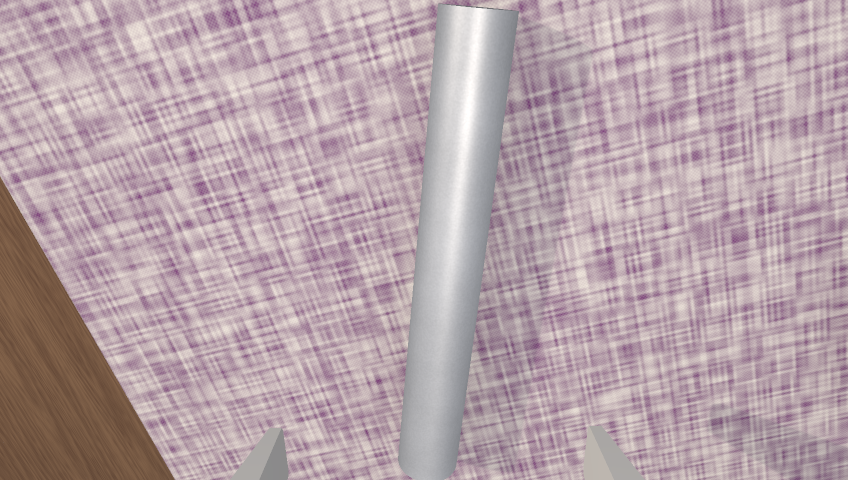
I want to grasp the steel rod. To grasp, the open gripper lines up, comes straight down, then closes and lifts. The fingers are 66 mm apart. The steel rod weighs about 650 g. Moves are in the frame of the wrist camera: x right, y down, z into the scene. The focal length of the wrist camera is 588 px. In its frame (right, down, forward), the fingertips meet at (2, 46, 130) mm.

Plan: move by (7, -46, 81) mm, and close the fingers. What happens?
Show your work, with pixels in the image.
Open fingertips: (357, 240) and (542, 238)
Their height above the table: 10 mm
Way in: clear.
The fingers overlap it by 15 mm from their tips.
Width at the pads: 25 mm
Once gripped, the pads press on it about 5° from head-on.
Weight: about 650 g
Center of mass: (448, 270), 11 mm horizontally from the middle of where it's gripped
The pads can hold that.
Answer: It's held firmly, and lifts cleanly.

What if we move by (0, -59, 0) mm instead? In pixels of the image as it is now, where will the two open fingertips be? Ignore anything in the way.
(285, 184) and (585, 180)

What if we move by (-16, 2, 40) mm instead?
(261, 407) and (490, 405)
